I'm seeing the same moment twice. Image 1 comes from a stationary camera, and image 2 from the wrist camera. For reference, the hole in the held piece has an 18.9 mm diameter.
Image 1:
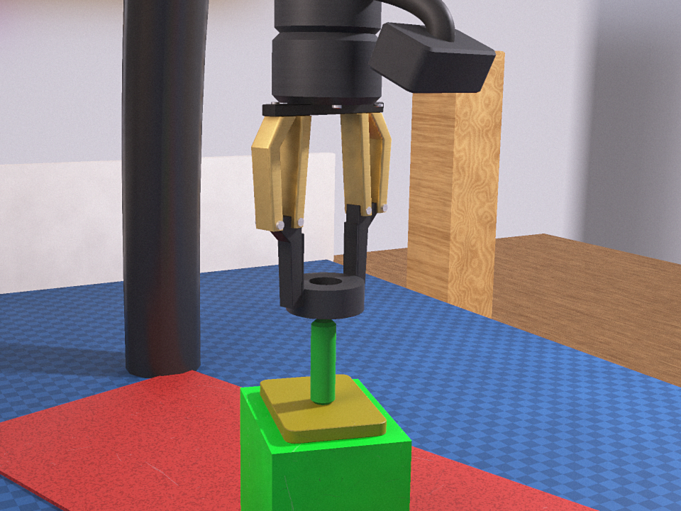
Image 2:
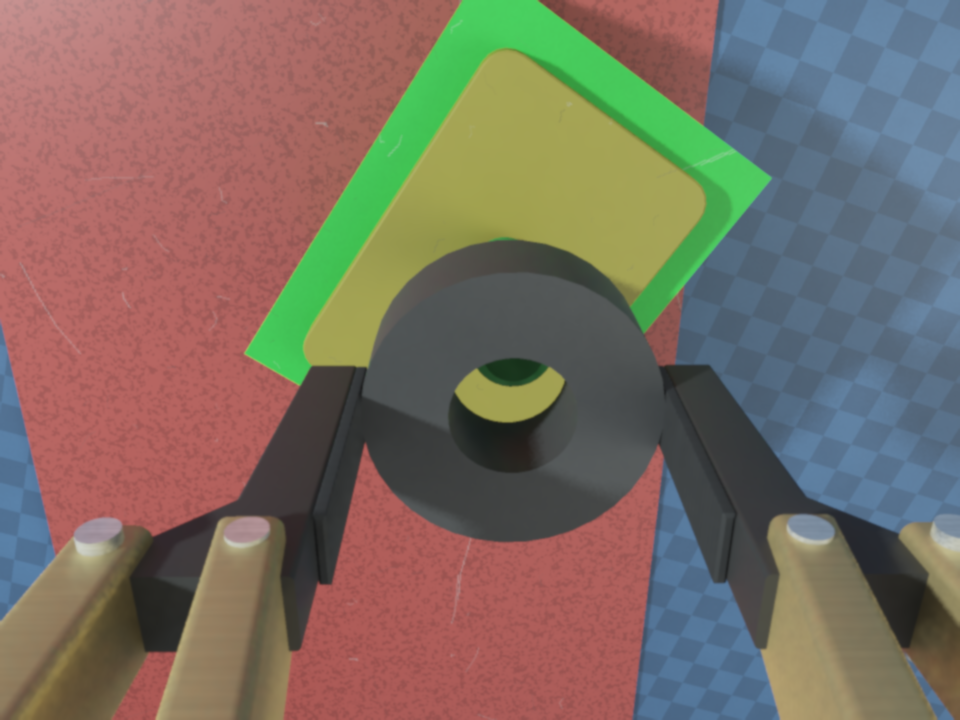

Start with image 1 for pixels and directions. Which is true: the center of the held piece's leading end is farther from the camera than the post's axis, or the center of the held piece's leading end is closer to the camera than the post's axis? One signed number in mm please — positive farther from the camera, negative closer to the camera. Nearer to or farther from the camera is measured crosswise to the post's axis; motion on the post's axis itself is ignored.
0.9

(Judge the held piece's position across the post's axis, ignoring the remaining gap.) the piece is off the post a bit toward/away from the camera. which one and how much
away, 0.9 mm

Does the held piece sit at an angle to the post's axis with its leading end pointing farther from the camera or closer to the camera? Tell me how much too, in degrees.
0 degrees

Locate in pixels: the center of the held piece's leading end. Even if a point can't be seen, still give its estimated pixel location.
(325, 308)

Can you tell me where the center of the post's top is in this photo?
(323, 320)

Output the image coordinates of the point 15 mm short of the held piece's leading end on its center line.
(325, 283)

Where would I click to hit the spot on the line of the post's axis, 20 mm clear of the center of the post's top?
(324, 286)

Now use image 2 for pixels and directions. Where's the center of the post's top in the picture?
(513, 354)

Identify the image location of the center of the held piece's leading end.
(508, 370)

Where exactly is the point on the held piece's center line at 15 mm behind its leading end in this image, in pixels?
(512, 413)

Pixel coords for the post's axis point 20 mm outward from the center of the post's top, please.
(519, 408)

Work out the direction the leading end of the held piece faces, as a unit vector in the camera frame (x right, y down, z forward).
[-0.01, -0.41, 0.91]

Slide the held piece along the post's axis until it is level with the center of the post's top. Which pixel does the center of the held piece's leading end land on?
(506, 354)

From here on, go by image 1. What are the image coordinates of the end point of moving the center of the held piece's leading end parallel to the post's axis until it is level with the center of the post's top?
(325, 320)
